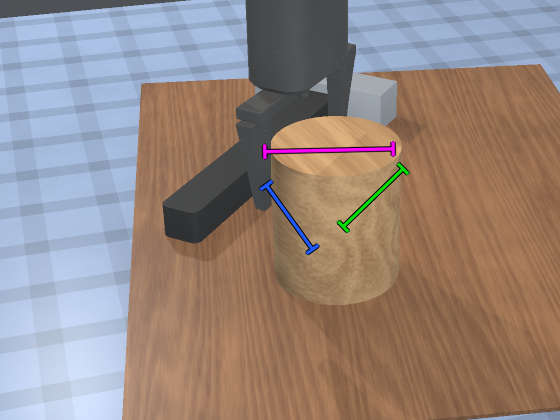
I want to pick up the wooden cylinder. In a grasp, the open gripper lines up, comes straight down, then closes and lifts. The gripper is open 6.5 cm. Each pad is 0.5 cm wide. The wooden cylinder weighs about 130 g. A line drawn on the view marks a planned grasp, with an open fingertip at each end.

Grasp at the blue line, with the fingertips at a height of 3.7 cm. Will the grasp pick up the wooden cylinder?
No.
